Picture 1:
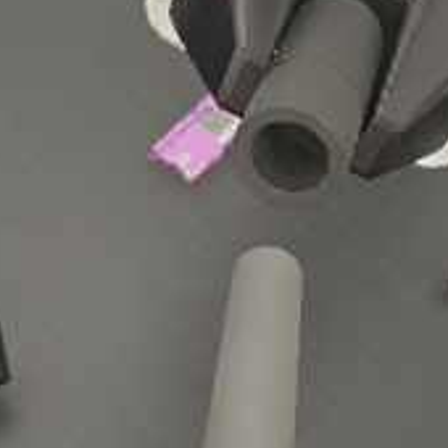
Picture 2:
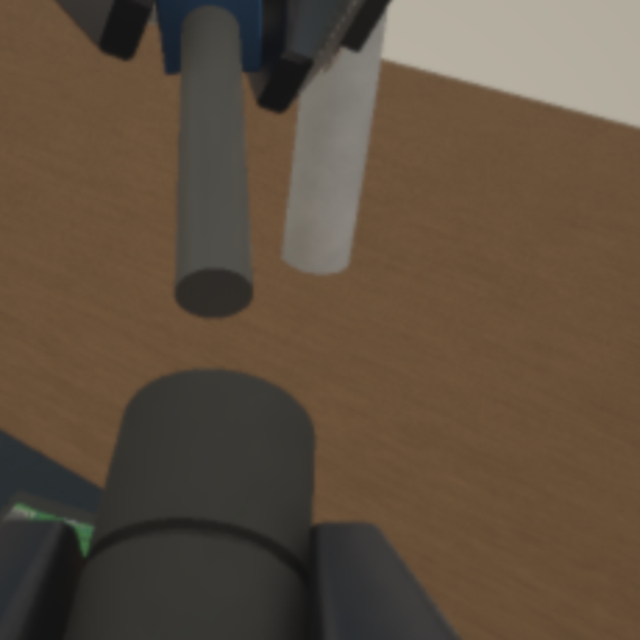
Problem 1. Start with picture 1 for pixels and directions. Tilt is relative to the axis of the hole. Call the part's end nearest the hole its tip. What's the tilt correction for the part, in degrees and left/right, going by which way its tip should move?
7.7° right

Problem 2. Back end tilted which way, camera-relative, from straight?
Toward the camera.

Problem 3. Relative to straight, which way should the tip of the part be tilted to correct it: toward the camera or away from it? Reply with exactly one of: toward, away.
toward

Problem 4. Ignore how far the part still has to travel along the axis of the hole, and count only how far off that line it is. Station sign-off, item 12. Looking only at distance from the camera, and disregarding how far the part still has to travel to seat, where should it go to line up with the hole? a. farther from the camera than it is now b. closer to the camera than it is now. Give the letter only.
b

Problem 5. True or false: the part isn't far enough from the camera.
False

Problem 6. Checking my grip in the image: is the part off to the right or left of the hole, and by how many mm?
Right, 3.5 mm

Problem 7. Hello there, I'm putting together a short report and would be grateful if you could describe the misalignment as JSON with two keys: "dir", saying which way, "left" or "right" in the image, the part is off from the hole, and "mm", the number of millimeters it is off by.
{"dir": "right", "mm": 3.5}

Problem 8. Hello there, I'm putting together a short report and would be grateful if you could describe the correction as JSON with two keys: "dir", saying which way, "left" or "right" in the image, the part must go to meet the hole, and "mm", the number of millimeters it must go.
{"dir": "left", "mm": 3.5}
